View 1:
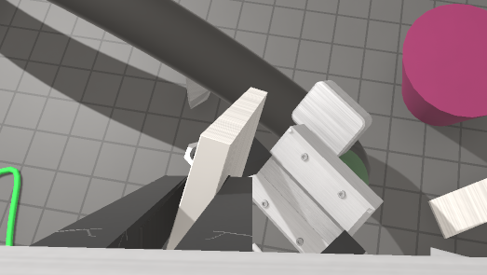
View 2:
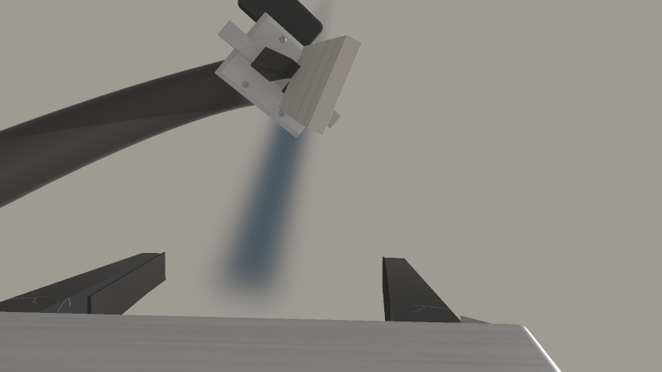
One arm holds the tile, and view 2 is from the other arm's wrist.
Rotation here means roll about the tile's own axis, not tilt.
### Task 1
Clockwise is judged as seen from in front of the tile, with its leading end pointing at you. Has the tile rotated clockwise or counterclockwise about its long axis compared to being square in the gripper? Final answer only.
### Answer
Counterclockwise
